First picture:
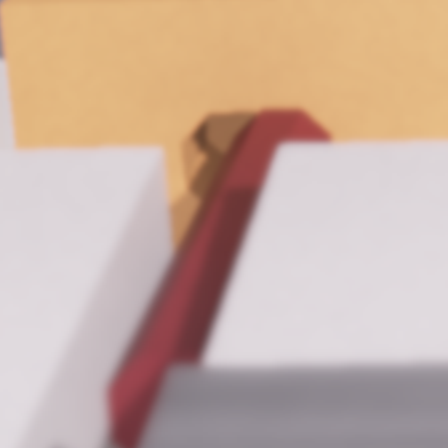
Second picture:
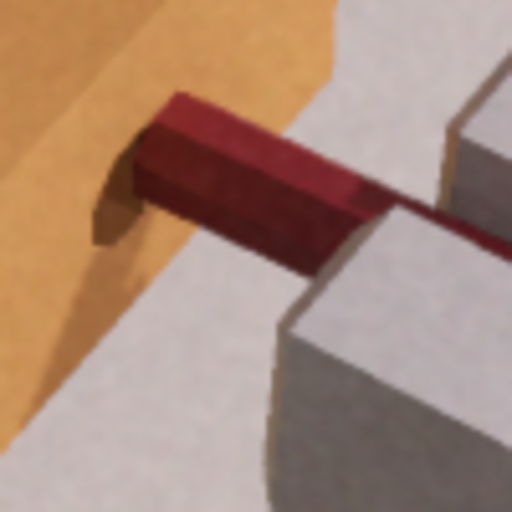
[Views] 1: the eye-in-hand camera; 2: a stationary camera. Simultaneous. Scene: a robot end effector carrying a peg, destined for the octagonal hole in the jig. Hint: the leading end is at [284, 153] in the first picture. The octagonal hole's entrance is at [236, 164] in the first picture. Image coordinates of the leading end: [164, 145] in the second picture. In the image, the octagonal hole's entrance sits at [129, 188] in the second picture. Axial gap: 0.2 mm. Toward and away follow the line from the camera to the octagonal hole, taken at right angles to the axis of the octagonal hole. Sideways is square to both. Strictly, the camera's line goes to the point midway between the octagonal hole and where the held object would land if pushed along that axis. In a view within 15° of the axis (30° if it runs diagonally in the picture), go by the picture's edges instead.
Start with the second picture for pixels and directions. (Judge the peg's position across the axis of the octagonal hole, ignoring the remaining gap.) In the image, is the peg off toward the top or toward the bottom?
Top

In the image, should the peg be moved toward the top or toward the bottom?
Bottom

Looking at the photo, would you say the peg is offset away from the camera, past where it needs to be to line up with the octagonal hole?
Yes
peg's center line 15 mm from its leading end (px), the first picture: [240, 255]
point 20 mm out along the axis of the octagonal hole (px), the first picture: [170, 312]
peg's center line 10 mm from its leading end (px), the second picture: [310, 214]
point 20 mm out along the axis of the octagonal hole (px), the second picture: [427, 330]
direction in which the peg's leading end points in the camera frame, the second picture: [-0.83, -0.44, 0.35]
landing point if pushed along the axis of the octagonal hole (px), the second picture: [161, 143]
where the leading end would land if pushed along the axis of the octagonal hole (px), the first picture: [284, 152]

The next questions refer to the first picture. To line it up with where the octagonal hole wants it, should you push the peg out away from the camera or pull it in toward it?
Push out

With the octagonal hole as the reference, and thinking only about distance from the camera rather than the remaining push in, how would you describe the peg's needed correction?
Further from the camera
